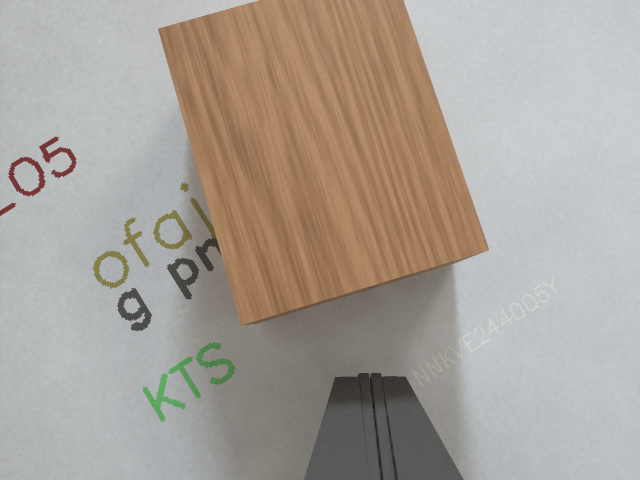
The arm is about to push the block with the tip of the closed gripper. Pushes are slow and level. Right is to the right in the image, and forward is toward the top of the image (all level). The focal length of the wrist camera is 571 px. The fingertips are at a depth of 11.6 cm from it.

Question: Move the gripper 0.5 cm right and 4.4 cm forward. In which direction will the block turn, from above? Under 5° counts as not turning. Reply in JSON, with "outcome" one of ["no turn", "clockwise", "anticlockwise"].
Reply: {"outcome": "anticlockwise"}
